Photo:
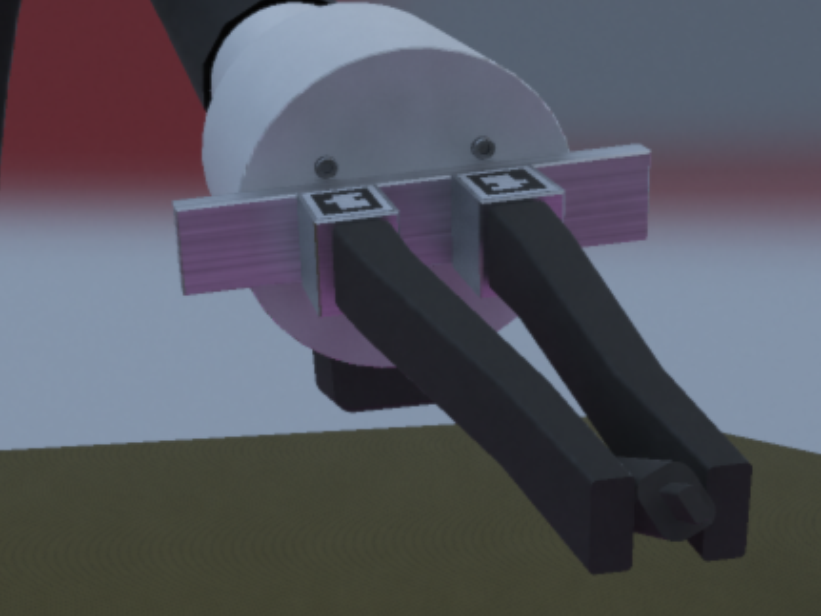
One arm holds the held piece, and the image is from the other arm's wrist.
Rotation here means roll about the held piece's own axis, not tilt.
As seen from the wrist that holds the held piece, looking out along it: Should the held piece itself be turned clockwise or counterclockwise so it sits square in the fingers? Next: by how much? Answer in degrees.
Counterclockwise, 22°
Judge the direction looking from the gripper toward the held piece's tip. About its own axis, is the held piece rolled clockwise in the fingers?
Yes
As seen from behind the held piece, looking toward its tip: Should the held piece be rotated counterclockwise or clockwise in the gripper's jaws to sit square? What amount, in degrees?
Counterclockwise, 22°
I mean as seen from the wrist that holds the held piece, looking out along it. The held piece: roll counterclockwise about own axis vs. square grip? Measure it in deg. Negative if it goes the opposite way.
-22
